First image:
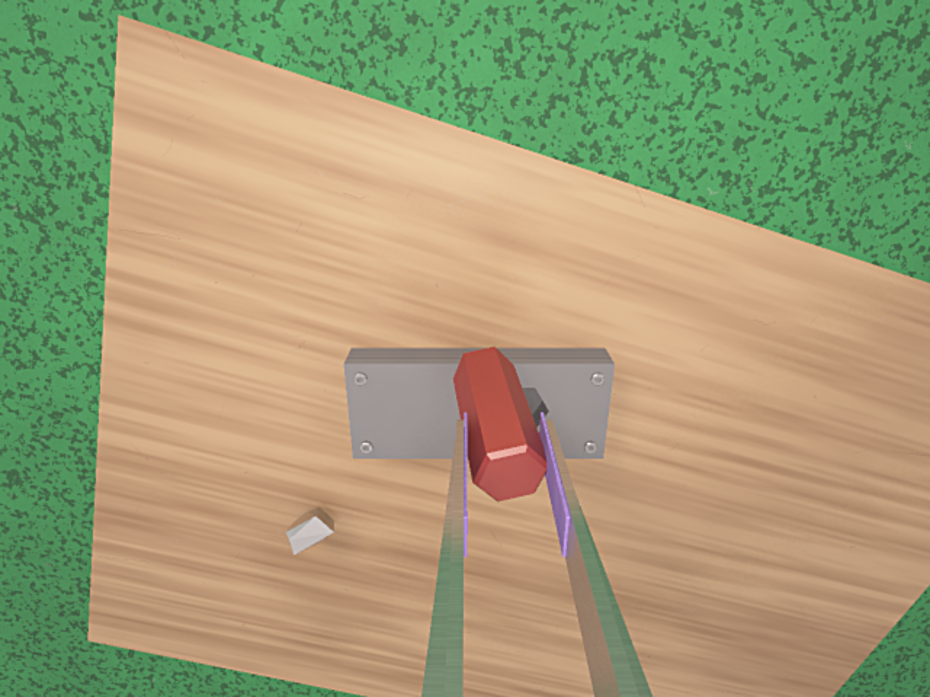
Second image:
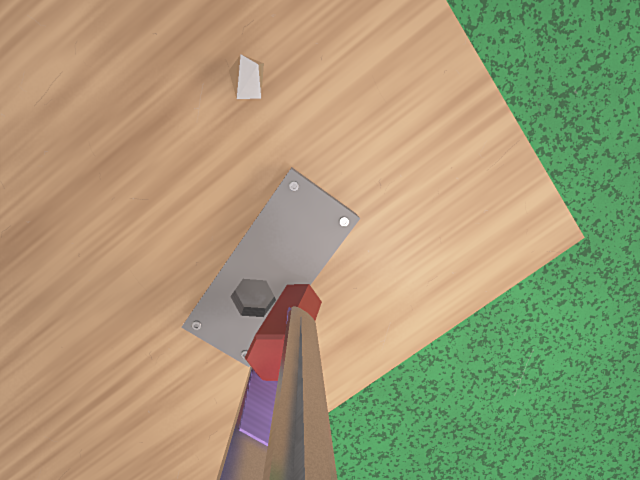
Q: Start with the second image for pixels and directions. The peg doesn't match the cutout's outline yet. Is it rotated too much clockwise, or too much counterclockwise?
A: It's rotated too much counterclockwise.

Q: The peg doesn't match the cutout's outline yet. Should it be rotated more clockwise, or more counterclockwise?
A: It should be rotated more clockwise.

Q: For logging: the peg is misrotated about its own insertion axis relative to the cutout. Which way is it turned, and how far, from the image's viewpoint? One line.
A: counterclockwise 11 degrees

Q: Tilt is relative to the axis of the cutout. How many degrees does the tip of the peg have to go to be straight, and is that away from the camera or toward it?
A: 3°, away from the camera

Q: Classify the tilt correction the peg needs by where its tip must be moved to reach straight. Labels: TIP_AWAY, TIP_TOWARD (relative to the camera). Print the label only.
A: TIP_AWAY

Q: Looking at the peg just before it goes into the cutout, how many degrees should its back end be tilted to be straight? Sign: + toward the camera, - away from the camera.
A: +3°

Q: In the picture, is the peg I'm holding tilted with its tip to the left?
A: No

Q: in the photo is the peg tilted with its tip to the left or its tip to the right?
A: right

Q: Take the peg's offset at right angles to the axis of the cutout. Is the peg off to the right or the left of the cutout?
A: It's off to the right.

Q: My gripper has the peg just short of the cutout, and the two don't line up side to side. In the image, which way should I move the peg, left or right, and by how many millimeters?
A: Left, 22.4 mm

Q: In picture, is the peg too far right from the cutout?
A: Yes
